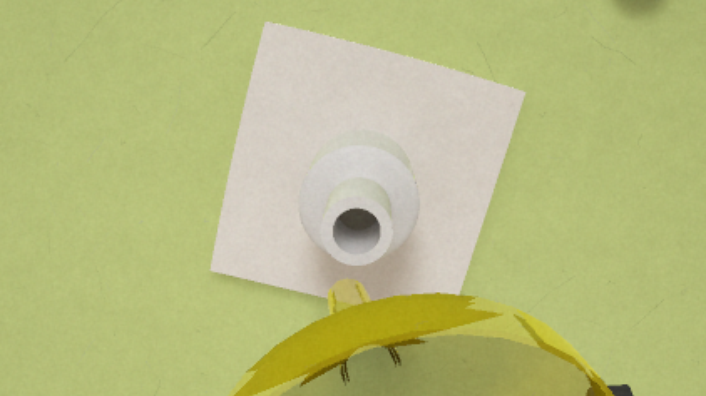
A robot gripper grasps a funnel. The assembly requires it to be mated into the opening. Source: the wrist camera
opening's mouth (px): [356, 231]
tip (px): [347, 297]
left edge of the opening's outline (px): [332, 229]
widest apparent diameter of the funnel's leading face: 40 px
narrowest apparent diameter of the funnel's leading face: 36 px
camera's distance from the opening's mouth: 18.3 cm
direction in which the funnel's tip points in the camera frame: [-0.24, -0.44, 0.86]
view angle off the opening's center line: 16 degrees
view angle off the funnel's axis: 24 degrees
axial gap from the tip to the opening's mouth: 28.1 mm
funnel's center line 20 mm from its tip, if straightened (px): [343, 333]
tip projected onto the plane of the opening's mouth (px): [350, 258]

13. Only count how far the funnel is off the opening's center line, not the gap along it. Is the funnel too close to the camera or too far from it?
Too far

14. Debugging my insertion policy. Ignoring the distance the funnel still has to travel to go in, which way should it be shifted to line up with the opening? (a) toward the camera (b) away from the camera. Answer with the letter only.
a

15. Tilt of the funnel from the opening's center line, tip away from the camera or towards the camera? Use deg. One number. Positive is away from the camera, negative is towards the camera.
-1

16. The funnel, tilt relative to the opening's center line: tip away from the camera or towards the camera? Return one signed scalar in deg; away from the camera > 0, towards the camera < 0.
-1
